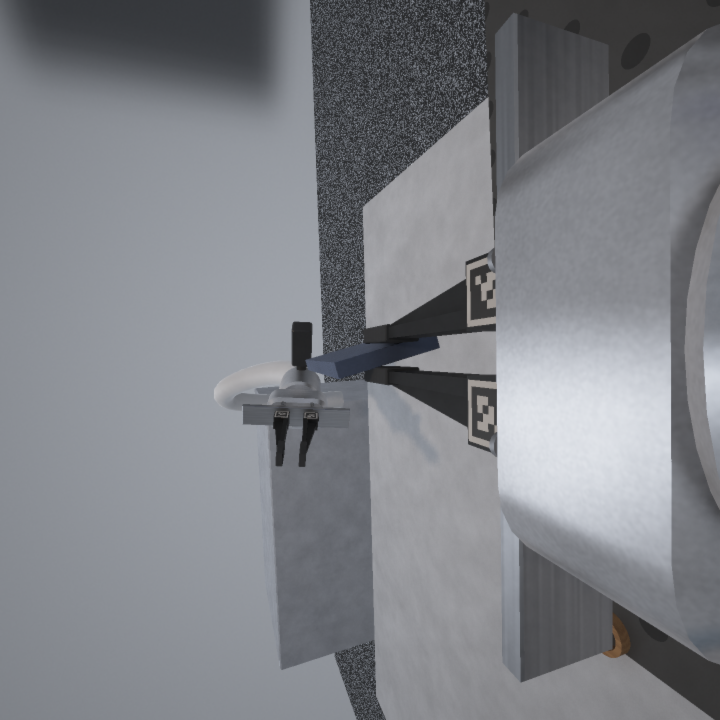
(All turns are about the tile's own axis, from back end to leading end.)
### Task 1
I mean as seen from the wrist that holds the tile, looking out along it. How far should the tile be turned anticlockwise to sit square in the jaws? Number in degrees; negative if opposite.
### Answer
-15
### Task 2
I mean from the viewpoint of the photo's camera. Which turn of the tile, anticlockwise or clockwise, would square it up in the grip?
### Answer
Clockwise
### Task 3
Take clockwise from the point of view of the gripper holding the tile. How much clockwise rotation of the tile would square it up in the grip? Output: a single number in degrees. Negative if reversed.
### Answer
15
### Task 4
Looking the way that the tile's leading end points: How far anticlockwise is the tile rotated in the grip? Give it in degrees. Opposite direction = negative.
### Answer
15
